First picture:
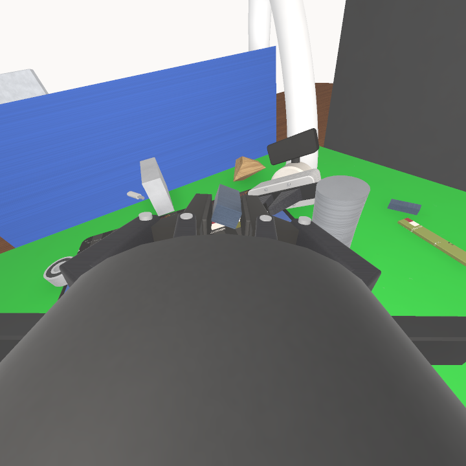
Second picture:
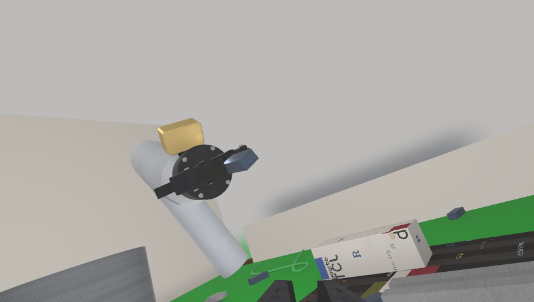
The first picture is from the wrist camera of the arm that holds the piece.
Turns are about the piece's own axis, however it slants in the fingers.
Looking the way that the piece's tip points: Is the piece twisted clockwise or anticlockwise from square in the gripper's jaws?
Clockwise

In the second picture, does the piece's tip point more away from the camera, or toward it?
Toward

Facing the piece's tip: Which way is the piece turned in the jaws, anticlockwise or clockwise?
Anticlockwise

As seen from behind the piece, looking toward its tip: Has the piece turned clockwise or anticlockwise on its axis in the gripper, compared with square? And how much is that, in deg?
Clockwise, 19°
